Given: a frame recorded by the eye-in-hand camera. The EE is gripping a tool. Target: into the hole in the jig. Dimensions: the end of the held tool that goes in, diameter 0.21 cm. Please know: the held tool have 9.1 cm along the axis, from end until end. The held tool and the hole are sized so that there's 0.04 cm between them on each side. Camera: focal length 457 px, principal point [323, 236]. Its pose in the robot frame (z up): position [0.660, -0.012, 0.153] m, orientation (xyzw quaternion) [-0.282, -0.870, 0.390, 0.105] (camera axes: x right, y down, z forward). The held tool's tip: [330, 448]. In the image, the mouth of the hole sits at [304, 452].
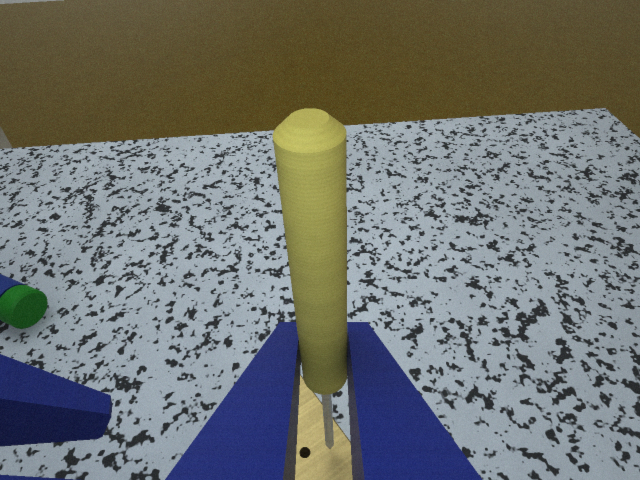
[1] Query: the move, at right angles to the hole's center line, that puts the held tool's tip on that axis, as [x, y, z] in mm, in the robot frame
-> [5.3, -3.6, 0.0]

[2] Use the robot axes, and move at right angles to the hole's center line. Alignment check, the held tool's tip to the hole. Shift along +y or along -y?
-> -y

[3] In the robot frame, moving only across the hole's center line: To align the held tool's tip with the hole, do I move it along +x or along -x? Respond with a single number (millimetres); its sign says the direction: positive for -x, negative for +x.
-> -5.3

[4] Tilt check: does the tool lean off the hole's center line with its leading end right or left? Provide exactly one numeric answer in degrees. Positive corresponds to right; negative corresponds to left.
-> 0

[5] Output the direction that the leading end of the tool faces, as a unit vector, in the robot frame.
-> [0.00, 0.00, -1.00]

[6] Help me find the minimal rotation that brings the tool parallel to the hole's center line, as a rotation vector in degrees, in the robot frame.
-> [0, 0, 0]
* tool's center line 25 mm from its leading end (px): [326, 399]
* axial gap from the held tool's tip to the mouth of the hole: 1.6 mm
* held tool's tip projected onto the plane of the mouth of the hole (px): [330, 451]
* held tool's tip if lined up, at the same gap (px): [304, 449]
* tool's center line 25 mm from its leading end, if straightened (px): [326, 399]
